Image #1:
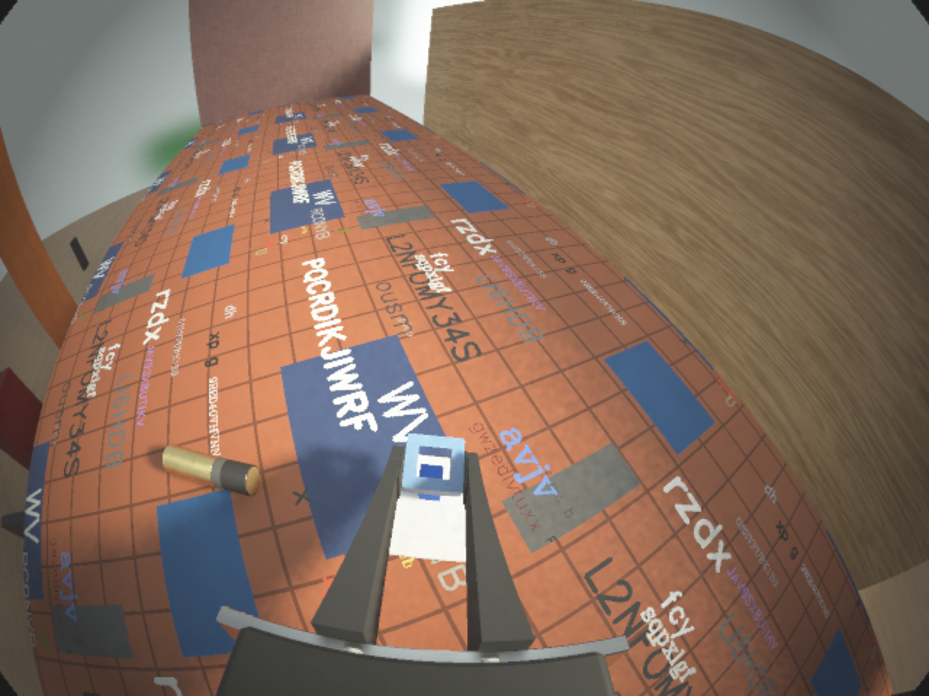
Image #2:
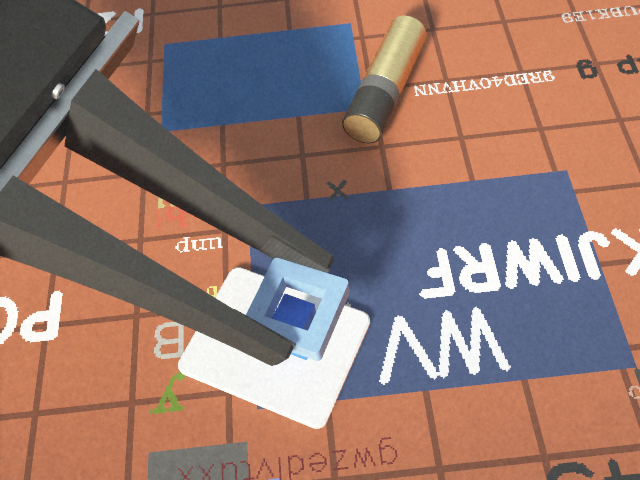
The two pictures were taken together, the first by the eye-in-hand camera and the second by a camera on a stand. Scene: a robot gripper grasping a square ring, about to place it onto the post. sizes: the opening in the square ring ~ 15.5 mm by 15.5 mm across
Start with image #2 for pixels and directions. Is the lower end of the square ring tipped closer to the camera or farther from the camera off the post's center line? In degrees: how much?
0 degrees

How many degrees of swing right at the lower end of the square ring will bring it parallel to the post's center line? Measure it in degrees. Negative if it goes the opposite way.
-2

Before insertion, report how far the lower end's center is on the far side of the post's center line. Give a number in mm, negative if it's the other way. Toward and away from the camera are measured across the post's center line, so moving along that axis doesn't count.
-2.3

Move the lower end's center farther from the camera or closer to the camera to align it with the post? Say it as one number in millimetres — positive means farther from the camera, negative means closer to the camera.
2.3
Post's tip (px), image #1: [431, 475]
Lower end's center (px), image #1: [433, 467]
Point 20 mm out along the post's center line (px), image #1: [432, 459]
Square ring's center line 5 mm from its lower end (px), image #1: [434, 464]
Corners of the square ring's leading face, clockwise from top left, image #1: [408, 439], [463, 444], [461, 497], [401, 491]
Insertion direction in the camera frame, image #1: [-0.10, 0.66, 0.75]
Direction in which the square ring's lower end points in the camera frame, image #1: [-0.13, 0.64, 0.76]
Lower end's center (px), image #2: [298, 313]
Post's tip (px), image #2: [292, 312]
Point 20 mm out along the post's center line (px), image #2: [286, 283]
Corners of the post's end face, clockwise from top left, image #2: [284, 293], [314, 304], [300, 332], [270, 320]
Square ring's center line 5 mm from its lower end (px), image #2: [296, 306]
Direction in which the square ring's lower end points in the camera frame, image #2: [0.10, 0.52, 0.85]
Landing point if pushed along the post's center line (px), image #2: [299, 317]
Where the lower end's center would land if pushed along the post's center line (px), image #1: [433, 470]

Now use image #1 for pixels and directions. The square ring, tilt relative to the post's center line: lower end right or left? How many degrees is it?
Left, 2 degrees

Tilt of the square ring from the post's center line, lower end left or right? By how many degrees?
Left, 2 degrees
